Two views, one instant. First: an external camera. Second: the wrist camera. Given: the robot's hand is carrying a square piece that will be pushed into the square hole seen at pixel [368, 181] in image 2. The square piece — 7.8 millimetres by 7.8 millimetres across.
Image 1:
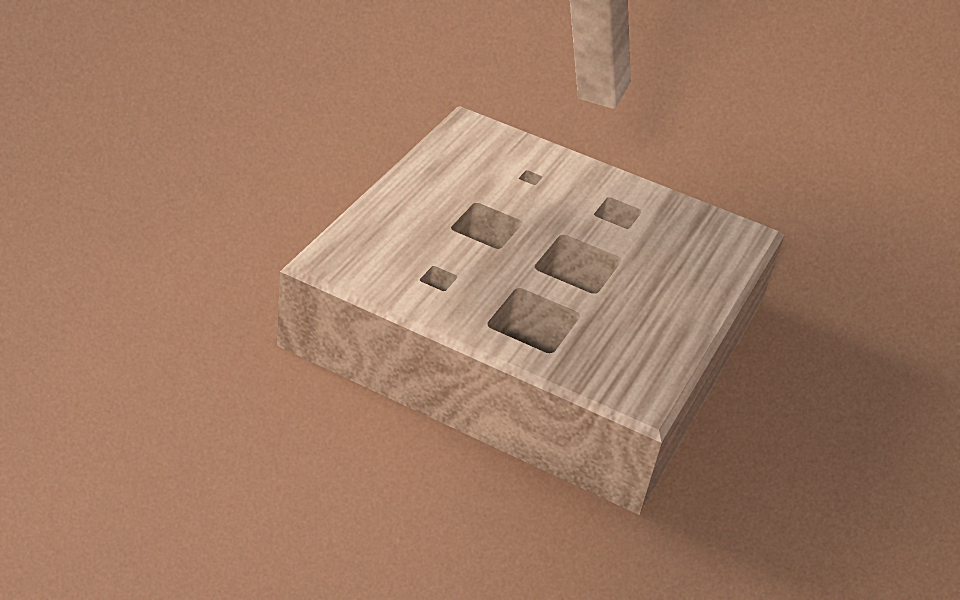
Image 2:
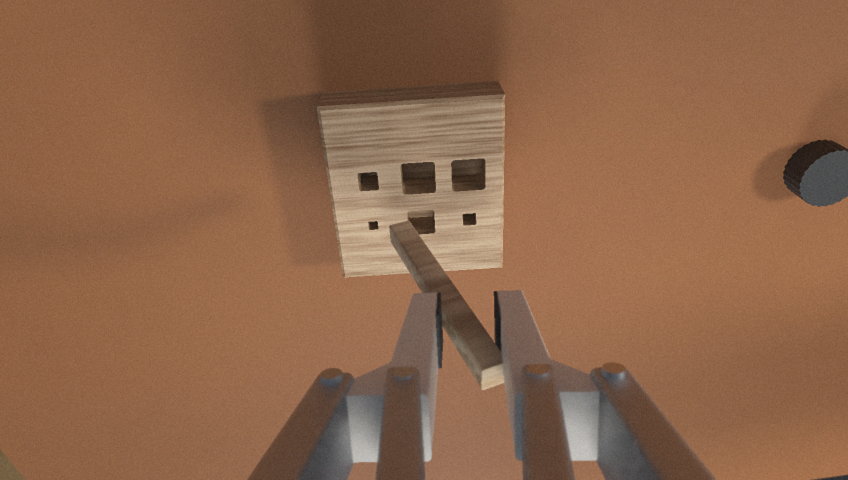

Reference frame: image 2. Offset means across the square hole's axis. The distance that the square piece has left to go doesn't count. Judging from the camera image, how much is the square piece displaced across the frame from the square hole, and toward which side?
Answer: 13.4 mm toward the right
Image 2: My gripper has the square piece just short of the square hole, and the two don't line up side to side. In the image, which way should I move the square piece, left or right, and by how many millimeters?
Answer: Left, 13.4 mm
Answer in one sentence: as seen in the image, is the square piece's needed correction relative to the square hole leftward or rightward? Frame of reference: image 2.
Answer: Its needed correction is leftward.
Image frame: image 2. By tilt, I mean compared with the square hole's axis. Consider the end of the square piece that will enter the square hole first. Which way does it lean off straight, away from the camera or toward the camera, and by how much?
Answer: Toward the camera, 2°
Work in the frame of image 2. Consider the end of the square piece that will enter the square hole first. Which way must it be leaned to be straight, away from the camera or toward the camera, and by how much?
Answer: Away from the camera, 2°
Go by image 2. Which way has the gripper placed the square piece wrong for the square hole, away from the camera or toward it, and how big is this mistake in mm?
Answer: Away from the camera, 2.6 mm.
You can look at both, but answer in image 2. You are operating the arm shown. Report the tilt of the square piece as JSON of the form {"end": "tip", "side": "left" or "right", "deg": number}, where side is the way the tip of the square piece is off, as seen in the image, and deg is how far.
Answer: {"end": "tip", "side": "left", "deg": 20}
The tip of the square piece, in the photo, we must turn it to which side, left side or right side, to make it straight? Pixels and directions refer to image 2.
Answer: right
